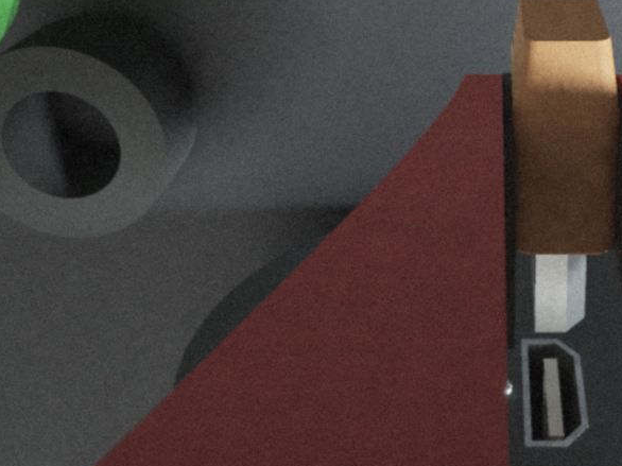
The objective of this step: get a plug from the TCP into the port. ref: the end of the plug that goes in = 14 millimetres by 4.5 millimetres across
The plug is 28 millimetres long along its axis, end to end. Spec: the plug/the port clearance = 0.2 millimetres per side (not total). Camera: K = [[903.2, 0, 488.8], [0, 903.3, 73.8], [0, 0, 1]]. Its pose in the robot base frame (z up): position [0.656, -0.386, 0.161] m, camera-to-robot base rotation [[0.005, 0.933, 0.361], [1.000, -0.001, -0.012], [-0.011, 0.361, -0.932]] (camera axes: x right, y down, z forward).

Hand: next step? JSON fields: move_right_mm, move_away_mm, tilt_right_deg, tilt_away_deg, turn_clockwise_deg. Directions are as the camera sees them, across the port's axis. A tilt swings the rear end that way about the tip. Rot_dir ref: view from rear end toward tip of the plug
{"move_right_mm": 0.0, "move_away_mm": 0.0, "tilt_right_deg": 0, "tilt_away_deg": 0, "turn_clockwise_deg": 0}
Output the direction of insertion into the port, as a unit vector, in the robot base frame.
[1.00, 0.00, 0.00]
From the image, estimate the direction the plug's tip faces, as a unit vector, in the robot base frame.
[1.00, 0.00, 0.00]
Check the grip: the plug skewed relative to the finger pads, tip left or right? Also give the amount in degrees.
0 degrees
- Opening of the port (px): (553, 388)
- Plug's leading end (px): (555, 288)
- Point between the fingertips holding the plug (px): (556, 132)
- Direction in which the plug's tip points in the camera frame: [0.01, 0.93, 0.36]
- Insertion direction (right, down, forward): [0.01, 0.93, 0.36]
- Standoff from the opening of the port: 11.9 mm
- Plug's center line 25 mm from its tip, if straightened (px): (562, 41)
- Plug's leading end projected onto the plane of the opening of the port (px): (553, 388)
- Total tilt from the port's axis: 0 degrees
